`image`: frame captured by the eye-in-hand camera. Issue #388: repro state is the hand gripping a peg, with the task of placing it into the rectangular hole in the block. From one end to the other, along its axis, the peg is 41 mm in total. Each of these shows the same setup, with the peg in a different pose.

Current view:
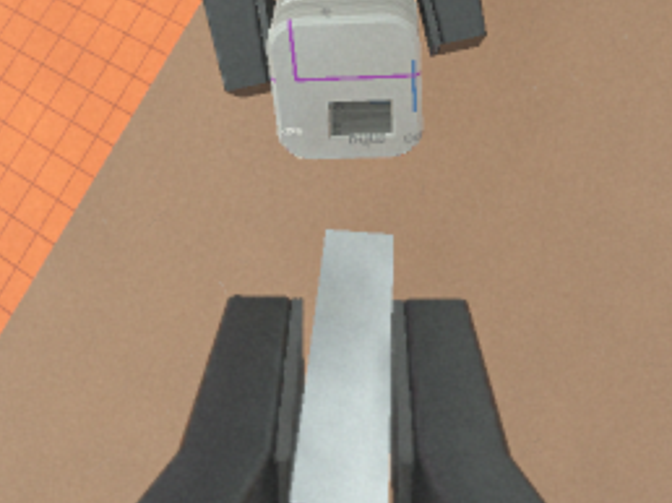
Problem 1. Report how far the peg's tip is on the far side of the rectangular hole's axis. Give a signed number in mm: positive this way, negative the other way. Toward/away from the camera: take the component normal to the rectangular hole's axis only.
9

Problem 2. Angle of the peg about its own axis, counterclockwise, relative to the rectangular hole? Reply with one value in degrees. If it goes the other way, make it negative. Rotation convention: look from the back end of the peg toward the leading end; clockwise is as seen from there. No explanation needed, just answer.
-6.0

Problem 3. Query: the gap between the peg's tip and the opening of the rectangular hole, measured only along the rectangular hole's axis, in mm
21 mm

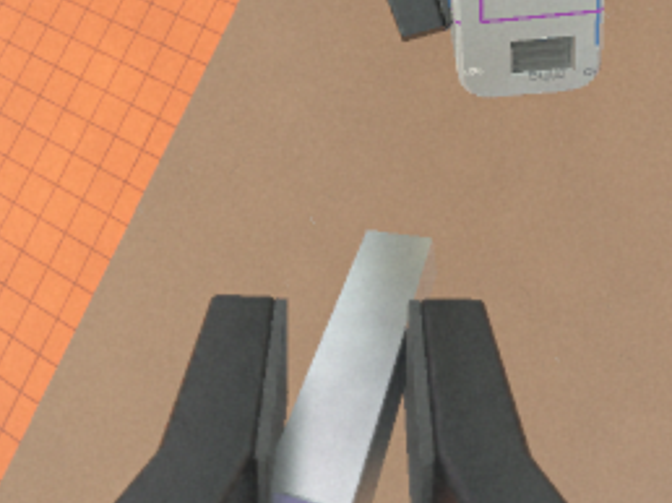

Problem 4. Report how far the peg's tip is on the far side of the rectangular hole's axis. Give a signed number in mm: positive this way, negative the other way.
9

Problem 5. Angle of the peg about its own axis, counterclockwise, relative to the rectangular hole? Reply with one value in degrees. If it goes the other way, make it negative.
2.8

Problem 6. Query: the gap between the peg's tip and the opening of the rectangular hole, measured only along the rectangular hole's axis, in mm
30 mm
